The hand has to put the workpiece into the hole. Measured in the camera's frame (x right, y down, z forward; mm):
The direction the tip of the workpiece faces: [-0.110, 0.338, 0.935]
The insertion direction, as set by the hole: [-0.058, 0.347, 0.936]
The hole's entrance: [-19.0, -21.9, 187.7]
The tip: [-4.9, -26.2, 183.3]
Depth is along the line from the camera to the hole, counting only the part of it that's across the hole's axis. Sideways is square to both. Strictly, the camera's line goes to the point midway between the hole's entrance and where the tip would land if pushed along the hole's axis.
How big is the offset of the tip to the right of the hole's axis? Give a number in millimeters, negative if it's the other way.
13.8

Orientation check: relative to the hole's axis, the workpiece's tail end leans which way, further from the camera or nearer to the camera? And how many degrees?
nearer, 0.6 degrees

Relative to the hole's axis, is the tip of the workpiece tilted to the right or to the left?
left

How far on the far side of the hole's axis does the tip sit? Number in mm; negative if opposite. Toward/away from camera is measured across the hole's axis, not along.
2.1
